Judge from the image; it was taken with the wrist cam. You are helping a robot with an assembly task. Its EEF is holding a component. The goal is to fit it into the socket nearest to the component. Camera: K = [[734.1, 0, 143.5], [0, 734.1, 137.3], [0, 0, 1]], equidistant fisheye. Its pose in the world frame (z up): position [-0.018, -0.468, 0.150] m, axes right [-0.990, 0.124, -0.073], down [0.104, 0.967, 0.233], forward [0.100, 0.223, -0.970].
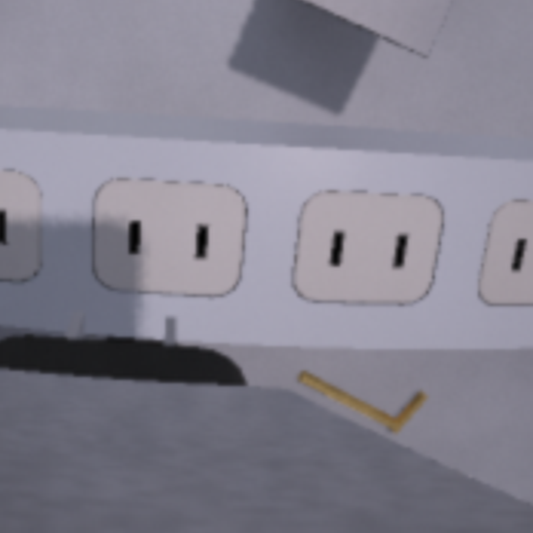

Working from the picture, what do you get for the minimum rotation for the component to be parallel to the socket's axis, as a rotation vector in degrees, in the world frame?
[0, 1, 0]

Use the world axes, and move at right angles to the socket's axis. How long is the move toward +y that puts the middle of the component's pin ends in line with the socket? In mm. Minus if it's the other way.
+1.7

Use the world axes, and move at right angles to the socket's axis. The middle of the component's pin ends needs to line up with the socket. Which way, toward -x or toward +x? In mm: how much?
-x, 4.3 mm

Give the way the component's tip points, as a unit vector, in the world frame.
[0.02, 0.00, -1.00]

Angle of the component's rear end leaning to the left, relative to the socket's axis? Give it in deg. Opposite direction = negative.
-1

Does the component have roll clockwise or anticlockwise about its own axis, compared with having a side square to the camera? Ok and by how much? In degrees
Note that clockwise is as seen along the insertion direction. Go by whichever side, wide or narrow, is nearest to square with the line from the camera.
Anticlockwise, 6 degrees

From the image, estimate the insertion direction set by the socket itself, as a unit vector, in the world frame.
[0.00, 0.00, -1.00]
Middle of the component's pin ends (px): (124, 332)
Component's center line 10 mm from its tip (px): (117, 370)
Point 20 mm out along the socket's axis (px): (163, 284)
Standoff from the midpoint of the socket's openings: 38.9 mm
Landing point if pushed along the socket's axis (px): (144, 233)
